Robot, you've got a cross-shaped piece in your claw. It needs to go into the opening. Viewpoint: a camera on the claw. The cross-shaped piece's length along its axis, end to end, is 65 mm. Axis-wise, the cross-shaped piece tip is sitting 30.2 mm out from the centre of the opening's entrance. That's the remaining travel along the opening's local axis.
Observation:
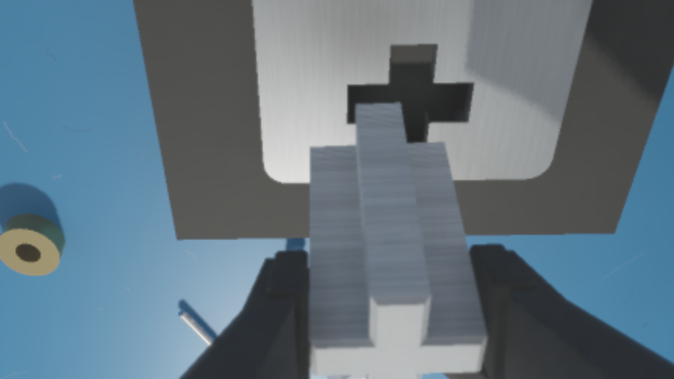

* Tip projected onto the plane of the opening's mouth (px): (368, 99)
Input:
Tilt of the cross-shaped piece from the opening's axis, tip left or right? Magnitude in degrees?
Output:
0.7 deg right
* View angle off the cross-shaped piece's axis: 35.7 deg
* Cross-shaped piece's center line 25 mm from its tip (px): (382, 223)
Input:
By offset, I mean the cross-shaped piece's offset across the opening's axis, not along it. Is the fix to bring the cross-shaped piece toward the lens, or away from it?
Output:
Away from the lens, 4.0 mm.
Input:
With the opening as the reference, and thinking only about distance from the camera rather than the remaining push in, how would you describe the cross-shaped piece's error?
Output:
Closer to the camera than the target
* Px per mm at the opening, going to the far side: 3.1
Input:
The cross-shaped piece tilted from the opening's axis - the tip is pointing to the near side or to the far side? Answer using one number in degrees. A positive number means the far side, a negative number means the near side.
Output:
-2.0
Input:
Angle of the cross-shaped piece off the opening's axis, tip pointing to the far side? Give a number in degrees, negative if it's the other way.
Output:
-2.0
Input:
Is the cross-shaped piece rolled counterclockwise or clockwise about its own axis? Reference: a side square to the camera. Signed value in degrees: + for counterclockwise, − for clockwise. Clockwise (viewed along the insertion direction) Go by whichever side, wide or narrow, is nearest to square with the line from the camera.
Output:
-6.2
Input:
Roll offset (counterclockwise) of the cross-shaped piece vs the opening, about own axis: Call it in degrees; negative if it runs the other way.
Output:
1.5
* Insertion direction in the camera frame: [0.00, -0.69, 0.72]
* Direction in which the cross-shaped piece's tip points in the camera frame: [0.01, -0.72, 0.70]
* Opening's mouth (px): (409, 103)
